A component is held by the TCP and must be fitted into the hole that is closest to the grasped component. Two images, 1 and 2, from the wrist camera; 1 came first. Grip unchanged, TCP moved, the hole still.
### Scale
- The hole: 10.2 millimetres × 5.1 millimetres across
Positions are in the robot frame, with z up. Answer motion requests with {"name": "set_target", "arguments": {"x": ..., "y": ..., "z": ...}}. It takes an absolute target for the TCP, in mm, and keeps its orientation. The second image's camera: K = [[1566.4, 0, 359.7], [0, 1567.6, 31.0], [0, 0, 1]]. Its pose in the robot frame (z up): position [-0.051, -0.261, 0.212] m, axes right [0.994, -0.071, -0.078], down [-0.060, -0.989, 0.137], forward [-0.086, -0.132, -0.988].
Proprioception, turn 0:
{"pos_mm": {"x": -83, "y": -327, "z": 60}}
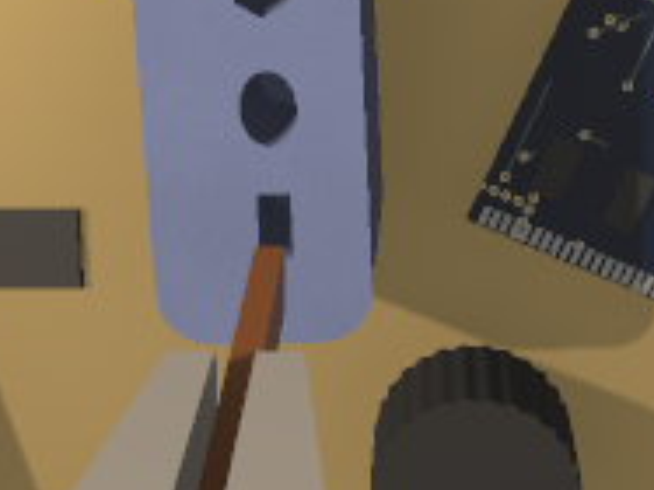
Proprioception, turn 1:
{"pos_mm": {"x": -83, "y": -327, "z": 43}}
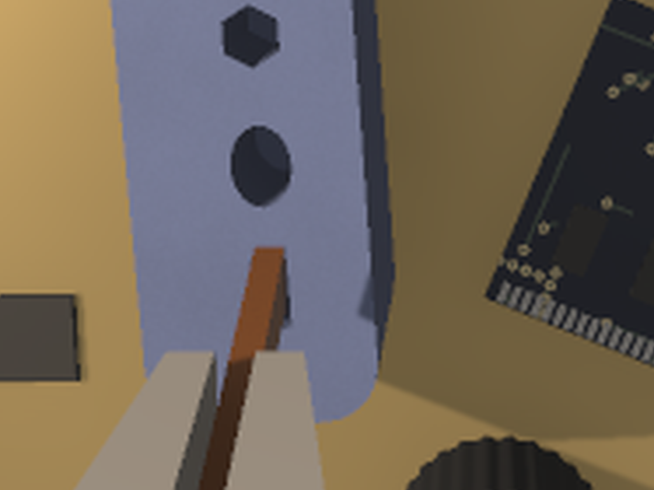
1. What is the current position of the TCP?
{"x": -83, "y": -327, "z": 43}
